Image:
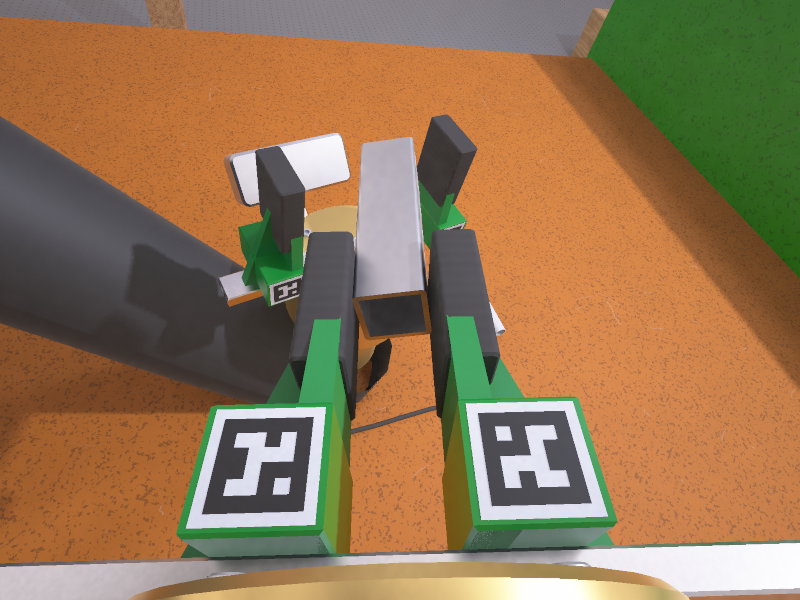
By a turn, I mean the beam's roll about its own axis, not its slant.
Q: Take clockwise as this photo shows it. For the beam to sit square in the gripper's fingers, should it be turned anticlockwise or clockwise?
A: clockwise

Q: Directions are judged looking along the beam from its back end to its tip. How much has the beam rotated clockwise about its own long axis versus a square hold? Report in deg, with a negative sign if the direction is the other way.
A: -8
